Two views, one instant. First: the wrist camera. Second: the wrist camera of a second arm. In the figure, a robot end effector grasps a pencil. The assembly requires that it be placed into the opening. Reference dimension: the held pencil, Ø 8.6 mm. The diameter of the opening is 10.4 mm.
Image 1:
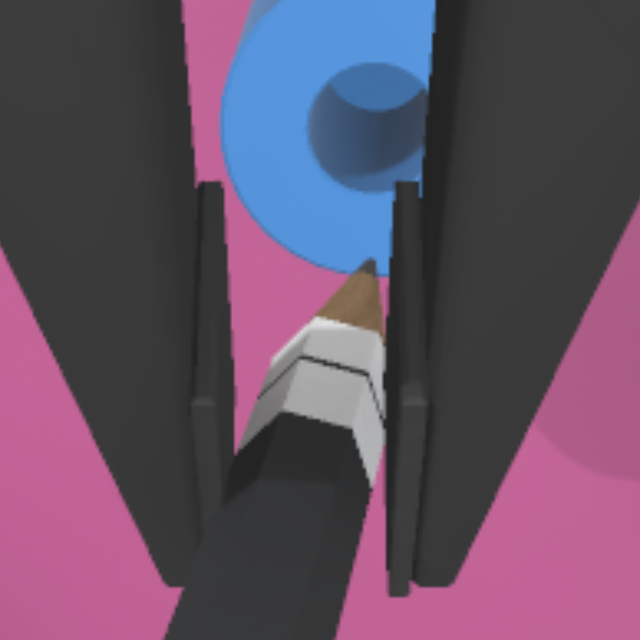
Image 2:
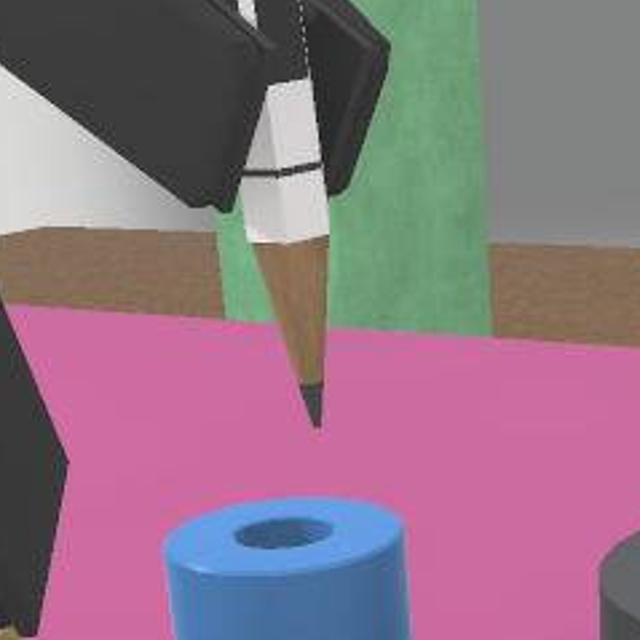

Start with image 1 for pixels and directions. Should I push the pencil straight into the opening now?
No. Swing the pencil's tail end 6° right and 3° to the near side, pivoting on its leading end. Shift the pencil 7 mm to the near side. Then guide it straight in.
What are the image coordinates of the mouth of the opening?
[373, 131]
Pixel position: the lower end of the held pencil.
[370, 263]
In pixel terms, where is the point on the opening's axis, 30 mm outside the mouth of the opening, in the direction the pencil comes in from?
[367, 259]
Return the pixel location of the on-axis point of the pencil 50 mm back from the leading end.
[253, 629]
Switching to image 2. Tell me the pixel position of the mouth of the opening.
[284, 531]
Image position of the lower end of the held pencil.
[317, 426]
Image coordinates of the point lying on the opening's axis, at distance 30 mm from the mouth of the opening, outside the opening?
[254, 236]
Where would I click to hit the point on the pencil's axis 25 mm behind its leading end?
[280, 167]
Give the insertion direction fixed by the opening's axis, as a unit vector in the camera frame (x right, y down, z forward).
[0.04, 0.93, 0.37]
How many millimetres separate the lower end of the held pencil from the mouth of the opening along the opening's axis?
12 mm
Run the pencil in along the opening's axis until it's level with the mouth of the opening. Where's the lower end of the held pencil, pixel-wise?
[327, 543]
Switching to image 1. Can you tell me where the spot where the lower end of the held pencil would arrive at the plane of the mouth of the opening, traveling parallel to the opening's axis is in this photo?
[372, 212]
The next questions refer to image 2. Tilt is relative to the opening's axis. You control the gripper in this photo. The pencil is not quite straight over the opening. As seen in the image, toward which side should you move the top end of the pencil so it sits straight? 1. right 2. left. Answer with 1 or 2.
1
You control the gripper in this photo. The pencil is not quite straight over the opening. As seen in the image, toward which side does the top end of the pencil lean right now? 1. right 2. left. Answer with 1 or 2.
2
